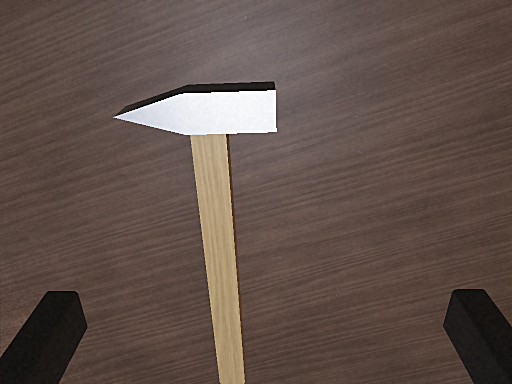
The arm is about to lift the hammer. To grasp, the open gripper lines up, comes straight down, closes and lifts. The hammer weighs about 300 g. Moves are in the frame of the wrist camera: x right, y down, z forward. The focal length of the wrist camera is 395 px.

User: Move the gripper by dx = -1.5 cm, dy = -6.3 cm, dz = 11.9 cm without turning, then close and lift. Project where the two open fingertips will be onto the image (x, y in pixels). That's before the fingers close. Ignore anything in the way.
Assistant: (148, 134) and (316, 133)

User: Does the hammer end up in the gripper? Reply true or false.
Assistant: true

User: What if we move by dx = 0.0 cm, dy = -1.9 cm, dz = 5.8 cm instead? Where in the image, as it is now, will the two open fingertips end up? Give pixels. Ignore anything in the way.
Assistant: (145, 221) and (377, 220)
